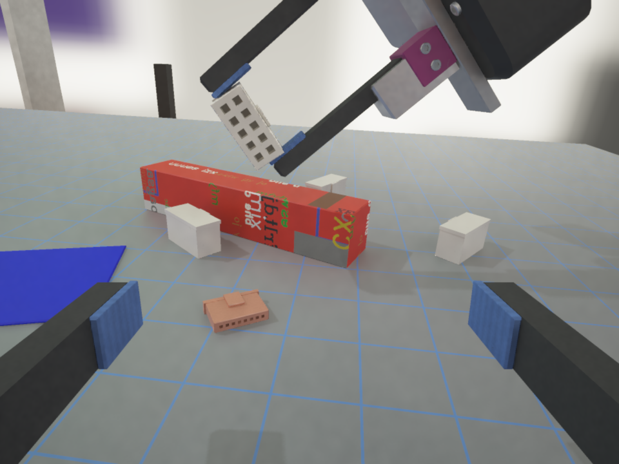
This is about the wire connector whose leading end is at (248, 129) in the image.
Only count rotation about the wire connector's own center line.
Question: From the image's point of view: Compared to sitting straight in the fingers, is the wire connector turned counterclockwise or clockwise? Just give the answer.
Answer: Clockwise
